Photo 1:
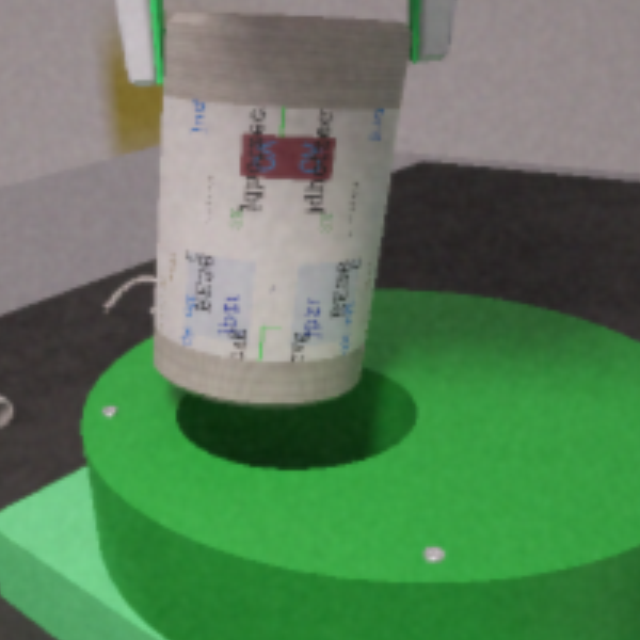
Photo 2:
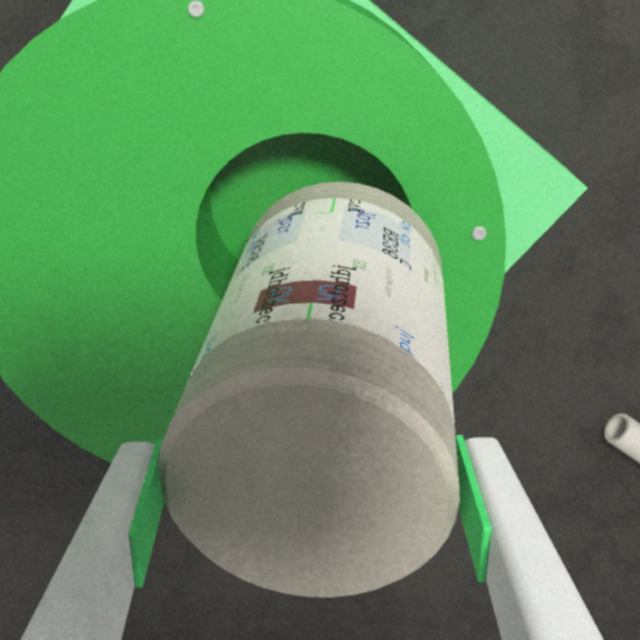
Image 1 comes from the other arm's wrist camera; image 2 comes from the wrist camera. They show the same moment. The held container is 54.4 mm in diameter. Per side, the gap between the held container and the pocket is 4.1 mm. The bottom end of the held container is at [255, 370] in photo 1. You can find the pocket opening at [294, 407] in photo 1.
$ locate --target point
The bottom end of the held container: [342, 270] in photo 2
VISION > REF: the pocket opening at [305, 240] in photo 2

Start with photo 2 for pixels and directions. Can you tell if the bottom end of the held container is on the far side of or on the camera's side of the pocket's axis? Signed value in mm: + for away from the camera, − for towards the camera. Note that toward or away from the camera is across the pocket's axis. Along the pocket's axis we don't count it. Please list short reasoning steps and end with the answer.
Photo 2: leading end at [342, 270], pocket at [305, 240]
Photo 1: leading end at [255, 370], pocket at [294, 407]
Let g be the gap along the axis, d the offset away from photo 2's camera, and s the offset to the right in photo 2
s ≈ 10.1 mm
In photo 2 it looks 8.0 mm out along the axis: 0.38 g + 0.92 d - 0.06 s = 8.0
In photo 1 it looks 10.1 mm out along the axis: 0.89 g + 0.46 d - 0.01 s = 10.1
Solving: g = 8.4 mm, d = 5.9 mm
Answer: 5.9

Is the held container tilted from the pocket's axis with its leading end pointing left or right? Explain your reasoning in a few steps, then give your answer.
Leading end at [342, 270]
50 mm back along its center line: [324, 382]
If it were straight, that would be at [350, 367]
The difference has a component of 26.5 px left
At about 4.63 px/mm, that's 26.5 / 4.63 = 5.7 mm
Its tail end leans asin(5.7 / 50) = 7° that way, so its leading end points right
Answer: right

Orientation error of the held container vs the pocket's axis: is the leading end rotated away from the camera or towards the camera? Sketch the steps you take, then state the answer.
If it were straight, the held container would be seen about 25° from end-on
It's seen about 29° from end-on
Its tail end leans 29 - 25 = 4° away from the camera, so its leading end points towards the camera
Answer: towards

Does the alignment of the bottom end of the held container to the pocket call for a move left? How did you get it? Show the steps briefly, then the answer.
Leading end at [342, 270], pocket at [305, 240]
Gap along the axis ≈ 8.5 mm
Pushed straight in, it lands at [341, 257]
Its miss has a component of 35.3 px right
Scale that way ≈ 3.5 px/mm
Offset = 35.3 / 3.5 = 10.1 mm
Answer: yes
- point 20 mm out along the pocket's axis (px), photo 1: [293, 337]
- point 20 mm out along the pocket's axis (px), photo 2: [304, 269]
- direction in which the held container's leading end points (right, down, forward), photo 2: [0.10, -0.44, 0.89]
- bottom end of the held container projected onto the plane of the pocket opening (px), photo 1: [255, 398]
